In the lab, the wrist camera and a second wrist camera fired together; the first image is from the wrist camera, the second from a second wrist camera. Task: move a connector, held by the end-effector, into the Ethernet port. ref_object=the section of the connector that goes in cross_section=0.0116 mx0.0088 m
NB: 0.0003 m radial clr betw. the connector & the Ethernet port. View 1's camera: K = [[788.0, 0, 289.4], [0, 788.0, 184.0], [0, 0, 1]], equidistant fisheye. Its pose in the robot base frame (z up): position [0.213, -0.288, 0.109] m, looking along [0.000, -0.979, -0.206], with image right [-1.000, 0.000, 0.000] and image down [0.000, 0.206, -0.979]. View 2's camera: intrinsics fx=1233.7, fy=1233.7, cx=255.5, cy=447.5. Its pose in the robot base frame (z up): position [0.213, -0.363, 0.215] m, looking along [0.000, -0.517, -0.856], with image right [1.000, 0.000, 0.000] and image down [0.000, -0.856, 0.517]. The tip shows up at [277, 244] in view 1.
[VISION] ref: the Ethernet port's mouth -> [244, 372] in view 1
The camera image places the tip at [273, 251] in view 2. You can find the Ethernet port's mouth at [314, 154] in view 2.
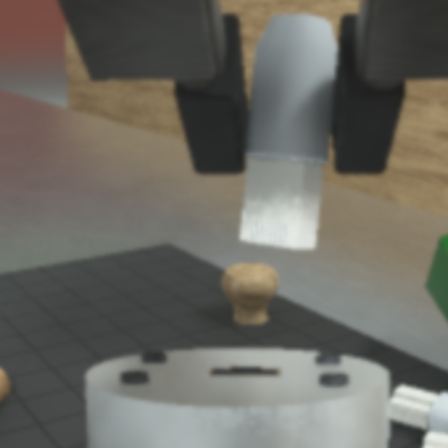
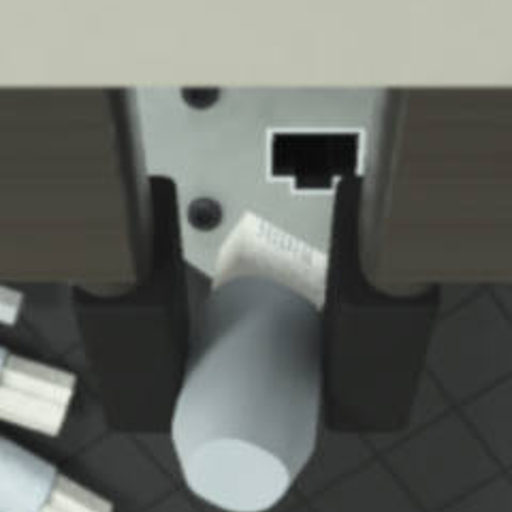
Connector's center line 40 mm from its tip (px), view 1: [300, 22]
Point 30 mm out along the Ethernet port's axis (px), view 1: [243, 205]
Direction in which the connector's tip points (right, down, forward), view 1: [-0.10, 0.99, -0.01]
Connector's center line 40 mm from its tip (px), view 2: [236, 474]
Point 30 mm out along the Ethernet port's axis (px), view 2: [323, 290]
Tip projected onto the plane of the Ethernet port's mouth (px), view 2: [272, 150]
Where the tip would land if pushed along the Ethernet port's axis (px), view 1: [277, 373]
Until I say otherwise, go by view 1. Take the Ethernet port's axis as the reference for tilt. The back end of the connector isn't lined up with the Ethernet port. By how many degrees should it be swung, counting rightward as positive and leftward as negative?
-6°
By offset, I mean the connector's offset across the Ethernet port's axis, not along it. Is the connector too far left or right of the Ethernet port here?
right
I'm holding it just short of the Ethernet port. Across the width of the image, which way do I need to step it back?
To the left.
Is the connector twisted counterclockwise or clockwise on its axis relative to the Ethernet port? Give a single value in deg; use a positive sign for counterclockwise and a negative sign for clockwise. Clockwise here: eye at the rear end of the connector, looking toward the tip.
-31
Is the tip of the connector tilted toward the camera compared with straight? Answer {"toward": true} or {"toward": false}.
{"toward": false}
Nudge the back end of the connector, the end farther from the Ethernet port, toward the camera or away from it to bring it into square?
Away from it
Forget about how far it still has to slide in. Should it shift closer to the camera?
No
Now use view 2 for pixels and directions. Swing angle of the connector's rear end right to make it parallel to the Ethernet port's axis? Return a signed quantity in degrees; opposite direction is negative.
6
